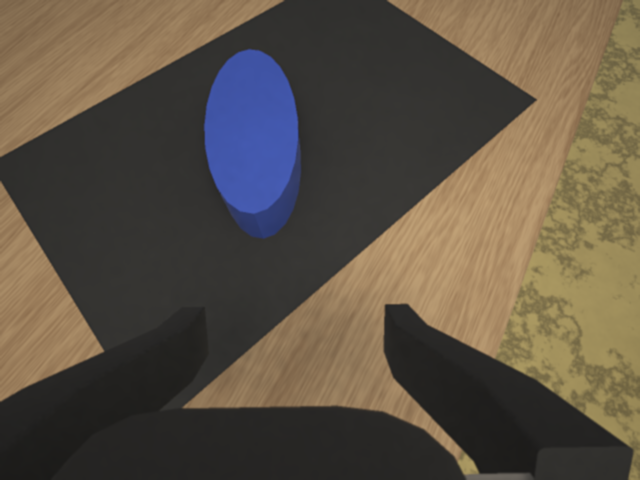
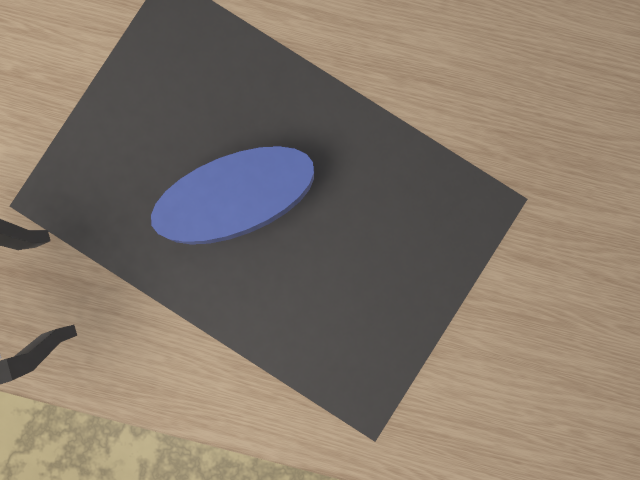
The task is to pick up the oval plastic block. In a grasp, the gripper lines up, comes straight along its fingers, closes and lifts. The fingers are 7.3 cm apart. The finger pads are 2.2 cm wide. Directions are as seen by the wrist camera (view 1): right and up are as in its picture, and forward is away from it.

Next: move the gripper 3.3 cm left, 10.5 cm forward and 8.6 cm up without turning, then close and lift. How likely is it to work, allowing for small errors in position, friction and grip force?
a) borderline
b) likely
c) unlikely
a
